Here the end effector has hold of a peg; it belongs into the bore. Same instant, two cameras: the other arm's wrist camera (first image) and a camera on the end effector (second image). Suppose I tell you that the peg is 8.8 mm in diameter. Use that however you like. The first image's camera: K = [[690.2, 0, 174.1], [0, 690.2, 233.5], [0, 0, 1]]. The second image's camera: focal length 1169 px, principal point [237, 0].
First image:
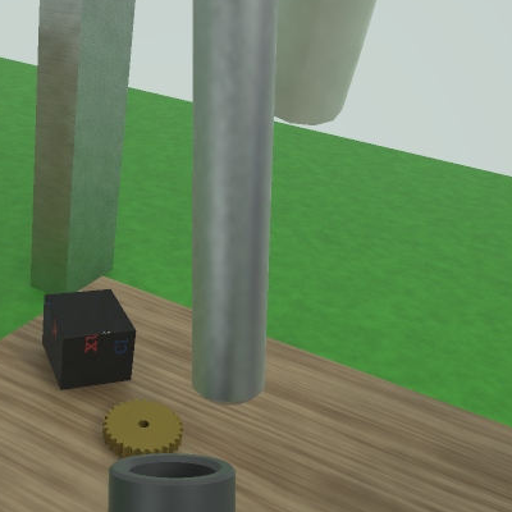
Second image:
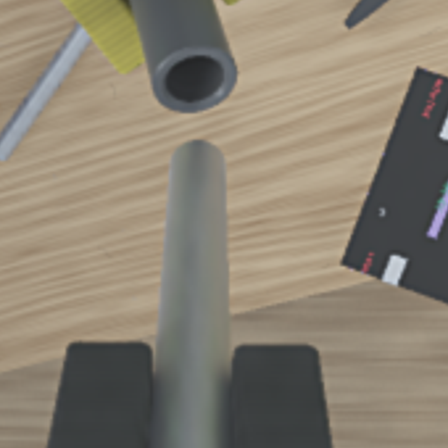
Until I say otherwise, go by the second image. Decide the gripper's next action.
Tilt the peg's rear end 7° right and 21° away from the camera, pivoting on its tip. Shift the peg 3.1 mm right and 10.1 mm toward the camera. Then guide it straight in.
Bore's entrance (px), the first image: [172, 465]
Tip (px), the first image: [227, 391]
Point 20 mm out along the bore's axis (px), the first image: [174, 281]
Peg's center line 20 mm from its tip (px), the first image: [230, 233]
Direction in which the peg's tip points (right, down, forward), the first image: [0.00, 0.96, 0.28]
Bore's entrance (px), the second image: [195, 81]
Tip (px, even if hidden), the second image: [197, 162]
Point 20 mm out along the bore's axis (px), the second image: [222, 170]
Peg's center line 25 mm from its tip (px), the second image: [195, 242]
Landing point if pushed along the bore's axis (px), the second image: [189, 132]
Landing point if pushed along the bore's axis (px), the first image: [227, 450]
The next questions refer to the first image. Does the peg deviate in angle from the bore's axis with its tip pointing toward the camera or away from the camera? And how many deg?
Away, 22°
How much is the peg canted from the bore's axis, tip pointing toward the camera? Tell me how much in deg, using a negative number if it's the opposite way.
-22
